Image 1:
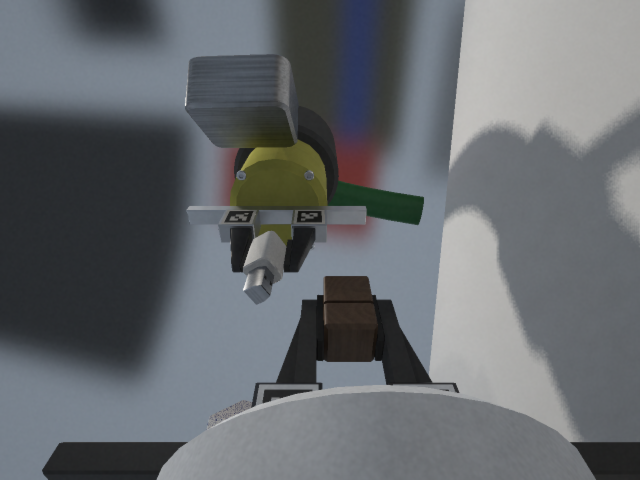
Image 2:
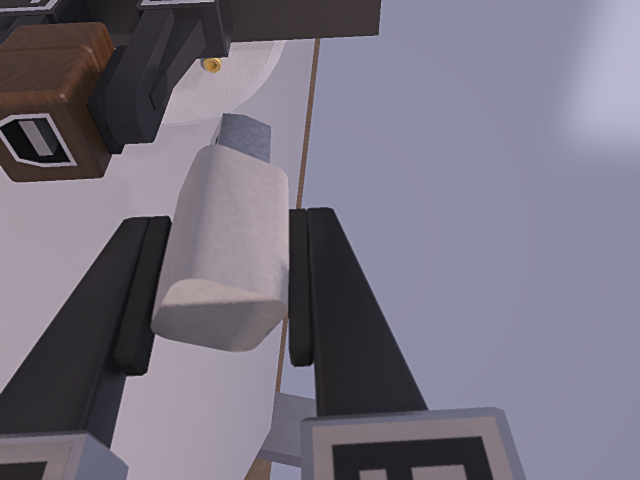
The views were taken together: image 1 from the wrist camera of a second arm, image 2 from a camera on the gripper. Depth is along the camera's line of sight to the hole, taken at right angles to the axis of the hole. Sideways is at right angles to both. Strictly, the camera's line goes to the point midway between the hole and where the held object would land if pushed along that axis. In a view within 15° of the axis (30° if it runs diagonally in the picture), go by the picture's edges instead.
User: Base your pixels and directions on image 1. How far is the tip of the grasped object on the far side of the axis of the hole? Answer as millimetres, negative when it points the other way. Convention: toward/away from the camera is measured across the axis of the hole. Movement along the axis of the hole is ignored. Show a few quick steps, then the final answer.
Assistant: Image 1: tip at [257, 294], hole at [345, 293]
Image 2: tip at [239, 135], hole at [34, 142]
Let g be the gap along the axis, d the offset away from image 1's camera, and s the offset to the right in image 1
s ≈ -31.4 mm
In image 1 it looks 2.3 mm out along the axis: 0.65 g - 0.74 d - 0.15 s = 2.3
In image 2 it looks -15.6 mm out along the axis: 0.71 g + 0.45 d + 0.55 s = -15.6
Solving: g = 0.2 mm, d = 3.4 mm
Answer: 3.4

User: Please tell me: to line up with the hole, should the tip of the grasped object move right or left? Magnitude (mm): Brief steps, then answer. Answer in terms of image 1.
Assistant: Tip at [257, 294], hole at [345, 293]
Gap along the axis ≈ 0.2 mm
Pushed straight in, it lands at [257, 294]
Its miss has a component of 87.1 px left
Scale that way ≈ 2.77 px/mm
Offset = 87.1 / 2.77 = 31.4 mm
Answer: Right, 31.4 mm

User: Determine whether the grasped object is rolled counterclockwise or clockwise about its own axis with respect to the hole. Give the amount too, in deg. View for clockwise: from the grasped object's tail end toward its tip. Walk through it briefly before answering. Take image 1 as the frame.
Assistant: Across its tip, its midline runs from [251, 287] to [264, 301]
Matched to the hole, that would run from [256, 285] to [258, 302]
So it's rolled about 31° clockwise
Answer: Clockwise, 31°
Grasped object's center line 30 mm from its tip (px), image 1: [268, 249]
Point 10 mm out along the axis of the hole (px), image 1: [343, 276]
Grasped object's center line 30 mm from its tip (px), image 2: [220, 296]
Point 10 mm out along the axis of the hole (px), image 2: [7, 185]
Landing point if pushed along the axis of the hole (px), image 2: [239, 134]
